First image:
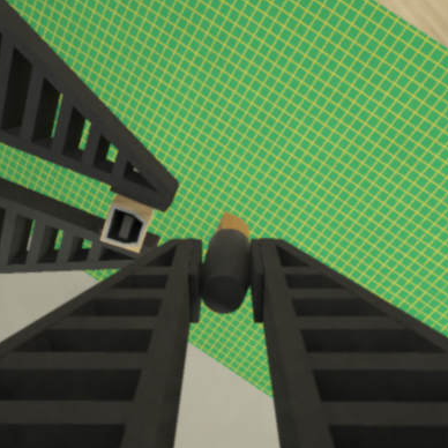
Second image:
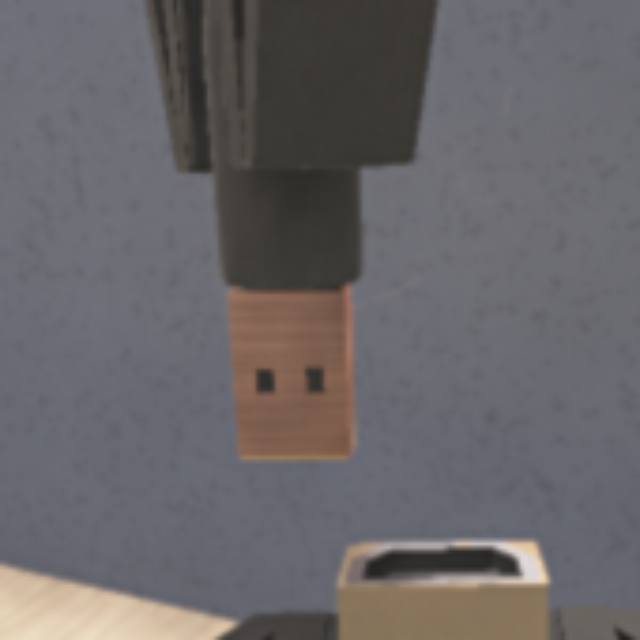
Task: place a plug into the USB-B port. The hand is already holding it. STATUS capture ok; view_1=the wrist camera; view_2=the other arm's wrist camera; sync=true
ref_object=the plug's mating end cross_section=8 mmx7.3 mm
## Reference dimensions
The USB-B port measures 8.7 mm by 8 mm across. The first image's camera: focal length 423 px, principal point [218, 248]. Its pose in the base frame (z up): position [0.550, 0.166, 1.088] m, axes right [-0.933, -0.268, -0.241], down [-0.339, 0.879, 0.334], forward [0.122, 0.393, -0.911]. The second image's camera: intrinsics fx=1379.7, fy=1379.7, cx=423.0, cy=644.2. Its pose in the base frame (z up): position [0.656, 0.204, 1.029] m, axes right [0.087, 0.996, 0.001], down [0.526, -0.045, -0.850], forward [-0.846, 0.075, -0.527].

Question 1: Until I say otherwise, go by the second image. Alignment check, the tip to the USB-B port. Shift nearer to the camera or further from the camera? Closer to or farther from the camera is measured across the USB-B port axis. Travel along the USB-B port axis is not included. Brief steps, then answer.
The second image: tip at [301, 448], USB-B port at [442, 562]
The first image: tip at [231, 230], USB-B port at [125, 228]
Let g be the gap along the axis, d the offset away from the second image's camera, and s the offset to the right in the second image
s ≈ -8.7 mm
In the second image it looks 8.6 mm out along the axis: 0.97 g + 0.22 d + 0.01 s = 8.6
In the first image it looks 23.9 mm across the axis (right is positive): 0.98 d + 0.19 s = 23.9
Solving: g = 3.0 mm, d = 26.1 mm
=> nearer
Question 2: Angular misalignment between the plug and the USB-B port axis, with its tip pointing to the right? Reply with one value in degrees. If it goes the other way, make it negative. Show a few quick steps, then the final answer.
Tip at [301, 448]
10 mm back along its center line: [294, 310]
If it were straight, that would be at [294, 309]
The difference has a component of 0.1 px to the left
At about 14.05 px/mm, that's 0.1 / 14.05 = 0.0 mm
Its back end leans asin(0.0 / 10) = 0° that way
=> 0
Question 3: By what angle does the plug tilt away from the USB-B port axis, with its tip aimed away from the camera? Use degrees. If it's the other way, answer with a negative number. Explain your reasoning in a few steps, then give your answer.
If it were straight, the plug would be seen about 82° from end-on
It's seen about 76° from end-on
Its back end leans 82 - 76 = 6° nearer to the camera, so its tip points further from the camera
=> 6
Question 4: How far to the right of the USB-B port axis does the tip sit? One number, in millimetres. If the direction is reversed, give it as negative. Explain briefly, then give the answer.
Tip at [301, 448], USB-B port at [442, 562]
Gap along the axis ≈ 3.0 mm
Pushed straight in, it lands at [303, 488]
Its miss has a component of 133.6 px to the left
Scale that way ≈ 15.3 px/mm
Offset = 133.6 / 15.3 = 8.7 mm
=> -8.7
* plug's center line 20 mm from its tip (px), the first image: [227, 262]
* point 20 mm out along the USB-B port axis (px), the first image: [108, 262]
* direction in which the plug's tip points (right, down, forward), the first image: [0.07, -0.38, 0.92]
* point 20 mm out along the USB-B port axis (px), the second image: [435, 190]
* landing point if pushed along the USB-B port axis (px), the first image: [231, 225]
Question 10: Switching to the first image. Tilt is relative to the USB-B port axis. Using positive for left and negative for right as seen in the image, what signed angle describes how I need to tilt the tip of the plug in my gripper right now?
5°
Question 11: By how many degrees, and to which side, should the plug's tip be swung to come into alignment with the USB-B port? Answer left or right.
5 degrees, left
